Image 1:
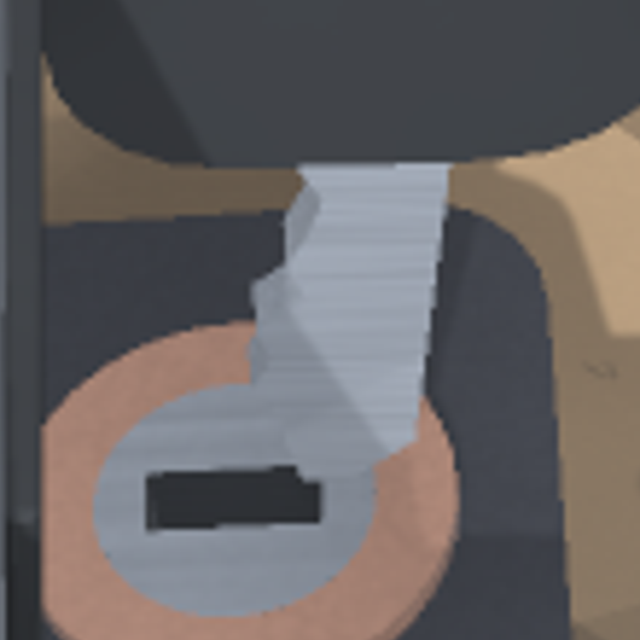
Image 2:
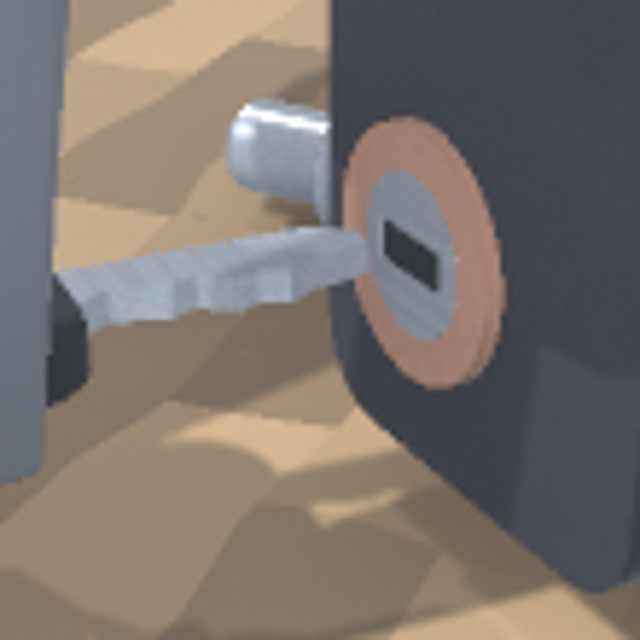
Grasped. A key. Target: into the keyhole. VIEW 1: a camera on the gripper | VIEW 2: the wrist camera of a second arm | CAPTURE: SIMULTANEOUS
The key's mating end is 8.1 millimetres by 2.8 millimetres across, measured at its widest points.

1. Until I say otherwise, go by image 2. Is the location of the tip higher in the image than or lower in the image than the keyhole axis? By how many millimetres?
higher, 1.2 mm
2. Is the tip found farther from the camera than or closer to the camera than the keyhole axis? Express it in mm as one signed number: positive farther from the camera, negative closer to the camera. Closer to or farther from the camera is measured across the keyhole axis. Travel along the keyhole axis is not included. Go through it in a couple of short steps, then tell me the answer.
Image 2: tip at (362, 251), keyhole at (410, 255)
Image 1: tip at (325, 455), keyhole at (234, 498)
Let g be the gap along the axis, d the offset away from image 2's camera, and s the offset downward in image 2
s ≈ -1.2 mm
In image 2 it looks 3.8 mm out along the axis: 0.88 g + 0.48 d = 3.8
In image 1 it looks 4.8 mm across the axis (right is positive): 0.95 d - 0.31 s = 4.8
Solving: g = 1.8 mm, d = 4.7 mm
Final answer: 4.7
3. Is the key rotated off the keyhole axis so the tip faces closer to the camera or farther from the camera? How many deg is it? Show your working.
If it were straight, the key would be seen about 63° from end-on
It's seen about 70° from end-on
Its tail end leans 70 - 63 = 7° farther from the camera, so its tip points closer to the camera
Final answer: closer, 7°
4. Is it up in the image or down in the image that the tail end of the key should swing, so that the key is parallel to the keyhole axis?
down
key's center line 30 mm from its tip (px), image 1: (362, 54)
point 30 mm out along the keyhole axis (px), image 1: (159, 124)
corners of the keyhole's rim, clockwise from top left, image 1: (146, 473), (323, 463), (324, 522), (144, 532)
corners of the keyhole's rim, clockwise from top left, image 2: (383, 216), (440, 255), (439, 296), (382, 255)
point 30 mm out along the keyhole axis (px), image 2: (62, 338)
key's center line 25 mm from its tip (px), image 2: (63, 308)
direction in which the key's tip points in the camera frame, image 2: [0.90, -0.18, 0.38]
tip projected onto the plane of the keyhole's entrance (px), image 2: (381, 247)
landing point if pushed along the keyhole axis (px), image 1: (328, 474)
